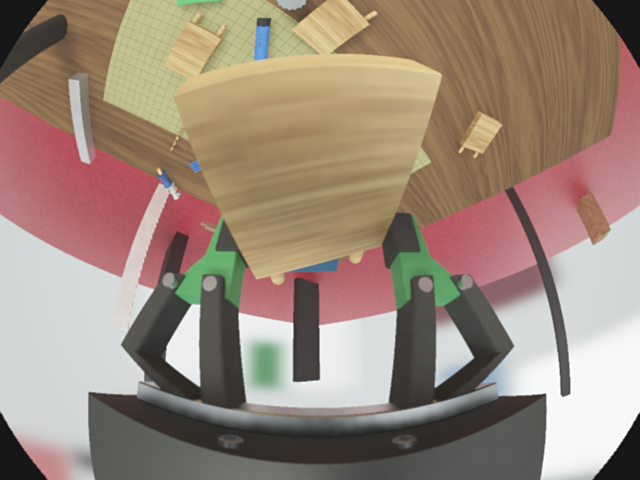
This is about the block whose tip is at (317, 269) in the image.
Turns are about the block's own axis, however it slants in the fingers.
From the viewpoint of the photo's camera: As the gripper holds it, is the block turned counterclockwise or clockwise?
Counterclockwise

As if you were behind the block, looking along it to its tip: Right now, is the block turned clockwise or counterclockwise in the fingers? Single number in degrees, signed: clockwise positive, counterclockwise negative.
-17

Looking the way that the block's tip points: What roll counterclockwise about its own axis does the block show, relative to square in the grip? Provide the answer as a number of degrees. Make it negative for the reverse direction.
17

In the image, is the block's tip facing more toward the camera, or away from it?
Away
